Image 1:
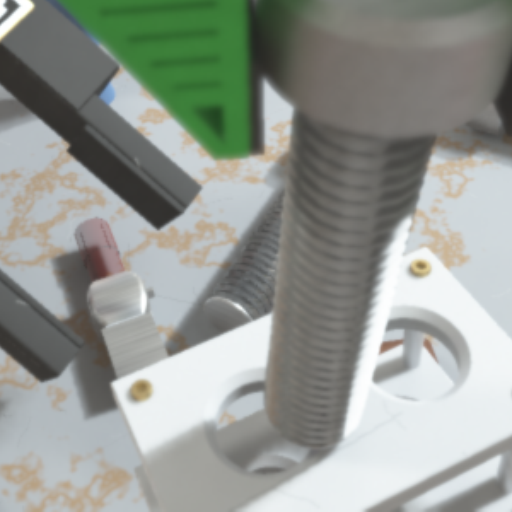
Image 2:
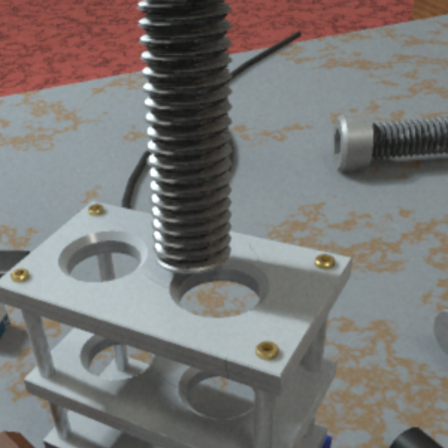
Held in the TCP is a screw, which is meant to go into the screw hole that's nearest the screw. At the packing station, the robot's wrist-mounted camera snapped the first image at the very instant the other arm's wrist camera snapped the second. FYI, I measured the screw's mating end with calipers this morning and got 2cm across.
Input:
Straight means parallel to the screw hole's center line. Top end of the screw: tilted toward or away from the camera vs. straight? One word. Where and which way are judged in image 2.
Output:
away

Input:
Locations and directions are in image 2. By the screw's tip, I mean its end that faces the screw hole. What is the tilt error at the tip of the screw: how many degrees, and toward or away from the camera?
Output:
7° toward the camera

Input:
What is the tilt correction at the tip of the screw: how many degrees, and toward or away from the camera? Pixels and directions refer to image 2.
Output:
7° away from the camera

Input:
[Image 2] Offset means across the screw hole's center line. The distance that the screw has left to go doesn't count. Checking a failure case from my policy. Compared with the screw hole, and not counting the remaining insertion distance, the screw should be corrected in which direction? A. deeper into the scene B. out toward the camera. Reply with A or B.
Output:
B

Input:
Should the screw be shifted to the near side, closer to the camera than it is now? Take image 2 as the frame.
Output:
Yes

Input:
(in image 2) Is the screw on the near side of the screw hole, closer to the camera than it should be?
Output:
No

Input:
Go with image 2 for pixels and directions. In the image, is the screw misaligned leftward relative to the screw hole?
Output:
Yes

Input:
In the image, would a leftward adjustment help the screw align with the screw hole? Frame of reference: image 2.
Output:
No

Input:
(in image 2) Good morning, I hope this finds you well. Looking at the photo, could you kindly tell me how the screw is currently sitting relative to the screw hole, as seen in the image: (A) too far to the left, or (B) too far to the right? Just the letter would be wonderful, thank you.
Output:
A
